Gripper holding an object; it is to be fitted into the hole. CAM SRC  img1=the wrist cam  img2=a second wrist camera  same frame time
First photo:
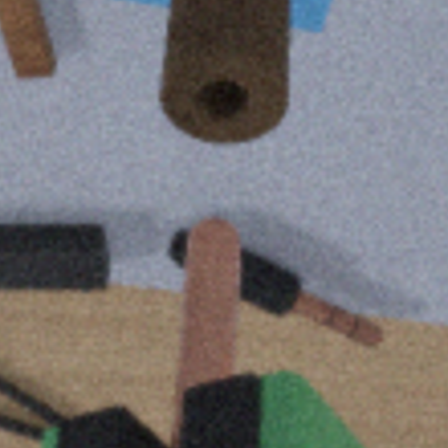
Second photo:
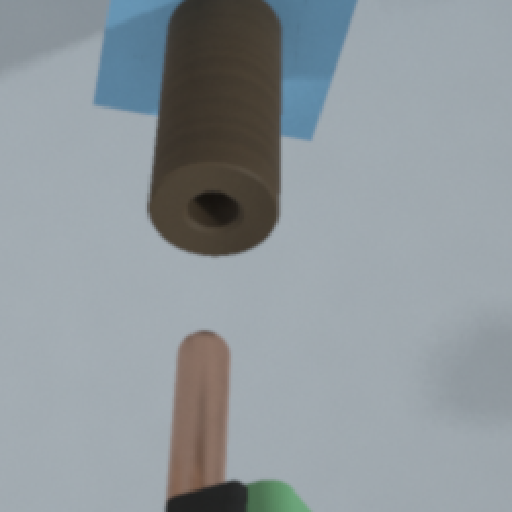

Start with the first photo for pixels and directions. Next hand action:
It's lined up and straight, so guide it straight in.
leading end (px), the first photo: x=215, y=223
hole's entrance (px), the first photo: x=223, y=101
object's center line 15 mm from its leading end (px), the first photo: x=208, y=327
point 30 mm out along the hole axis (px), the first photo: x=211, y=286
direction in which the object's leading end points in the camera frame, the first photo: [0.10, -0.73, 0.68]
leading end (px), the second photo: x=205, y=336
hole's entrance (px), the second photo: x=213, y=213
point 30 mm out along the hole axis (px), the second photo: x=201, y=402
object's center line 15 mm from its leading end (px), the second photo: x=198, y=442
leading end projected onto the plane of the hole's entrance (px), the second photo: x=213, y=212
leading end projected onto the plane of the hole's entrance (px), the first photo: x=223, y=102
